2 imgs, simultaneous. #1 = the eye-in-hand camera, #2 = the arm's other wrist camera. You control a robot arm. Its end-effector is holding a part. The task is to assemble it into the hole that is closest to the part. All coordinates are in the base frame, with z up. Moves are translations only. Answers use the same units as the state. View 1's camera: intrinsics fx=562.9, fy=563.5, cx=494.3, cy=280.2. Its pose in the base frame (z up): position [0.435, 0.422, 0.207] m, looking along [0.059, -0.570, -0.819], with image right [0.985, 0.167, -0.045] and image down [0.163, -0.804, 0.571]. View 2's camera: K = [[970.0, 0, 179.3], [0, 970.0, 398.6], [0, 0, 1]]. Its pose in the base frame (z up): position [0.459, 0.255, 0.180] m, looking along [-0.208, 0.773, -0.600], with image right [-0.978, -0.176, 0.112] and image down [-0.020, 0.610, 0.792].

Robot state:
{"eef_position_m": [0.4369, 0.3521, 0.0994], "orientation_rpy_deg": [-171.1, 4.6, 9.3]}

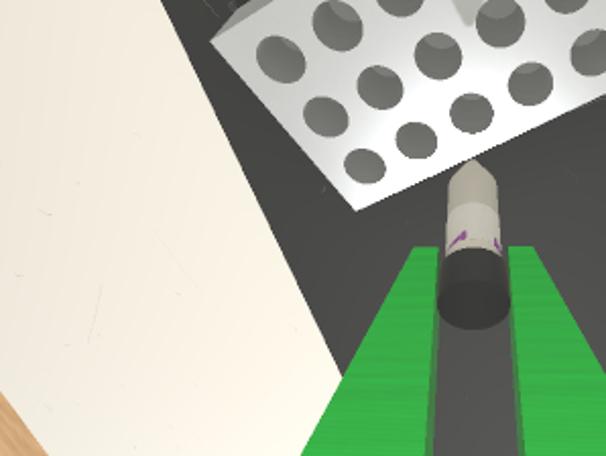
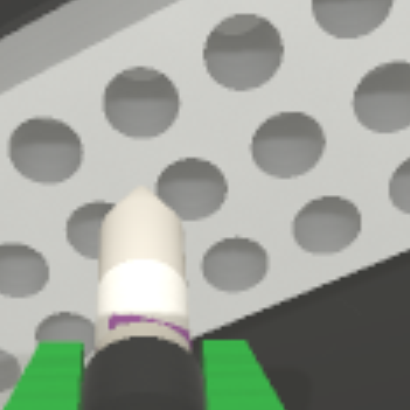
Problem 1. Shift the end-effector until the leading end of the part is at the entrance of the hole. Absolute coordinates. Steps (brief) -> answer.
Now at [0.4369, 0.3521, 0.0994]
Move by [-0.0032, 0.0038, -0.0299]
x: 0.4369 - 0.0032 = 0.4337
y: 0.3521 + 0.0038 = 0.3559
z: 0.0994 - 0.0299 = 0.0695
So: [0.4337, 0.3559, 0.0695]
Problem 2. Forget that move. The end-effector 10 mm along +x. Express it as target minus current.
[0.0100, 0.0000, 0.0000]
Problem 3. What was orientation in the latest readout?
[-171.1, 4.6, 9.3]
